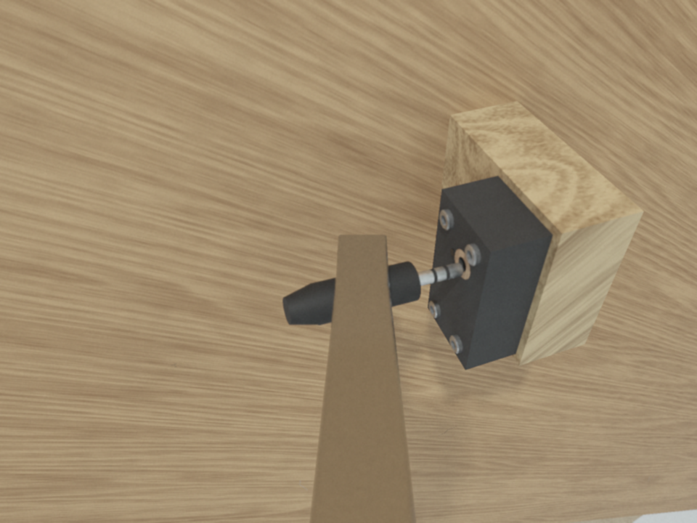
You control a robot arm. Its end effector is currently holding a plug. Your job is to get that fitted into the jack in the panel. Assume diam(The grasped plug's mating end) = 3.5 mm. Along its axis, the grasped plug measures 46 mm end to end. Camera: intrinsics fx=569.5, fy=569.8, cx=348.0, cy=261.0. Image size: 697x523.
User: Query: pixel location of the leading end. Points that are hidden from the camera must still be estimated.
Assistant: (461, 269)
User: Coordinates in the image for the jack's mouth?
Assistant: (462, 264)
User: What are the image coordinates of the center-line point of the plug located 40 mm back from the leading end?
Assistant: (310, 305)
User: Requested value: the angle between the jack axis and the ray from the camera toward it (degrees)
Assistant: 66°
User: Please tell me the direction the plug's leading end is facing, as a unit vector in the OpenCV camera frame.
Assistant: [0.93, -0.21, 0.31]
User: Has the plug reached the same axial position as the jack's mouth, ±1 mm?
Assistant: Yes
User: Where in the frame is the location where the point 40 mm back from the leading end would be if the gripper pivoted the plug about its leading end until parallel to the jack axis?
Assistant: (309, 311)
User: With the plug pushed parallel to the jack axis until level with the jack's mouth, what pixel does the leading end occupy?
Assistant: (462, 268)
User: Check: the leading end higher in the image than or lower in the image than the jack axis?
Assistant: Lower
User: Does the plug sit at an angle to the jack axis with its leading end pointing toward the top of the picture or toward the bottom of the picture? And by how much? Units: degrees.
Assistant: Down, 2°
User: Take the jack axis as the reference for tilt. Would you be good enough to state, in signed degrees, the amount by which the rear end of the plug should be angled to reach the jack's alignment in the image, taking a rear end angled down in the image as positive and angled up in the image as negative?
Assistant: +2°
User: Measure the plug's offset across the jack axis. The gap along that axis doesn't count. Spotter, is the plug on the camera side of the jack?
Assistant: No
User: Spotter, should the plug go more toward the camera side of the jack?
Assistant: Yes
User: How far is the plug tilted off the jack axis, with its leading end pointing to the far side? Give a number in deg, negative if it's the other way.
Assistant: 5
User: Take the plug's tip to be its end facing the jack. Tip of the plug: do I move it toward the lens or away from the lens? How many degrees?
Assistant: Toward the lens, 5°
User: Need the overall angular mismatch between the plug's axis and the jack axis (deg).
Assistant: 5°
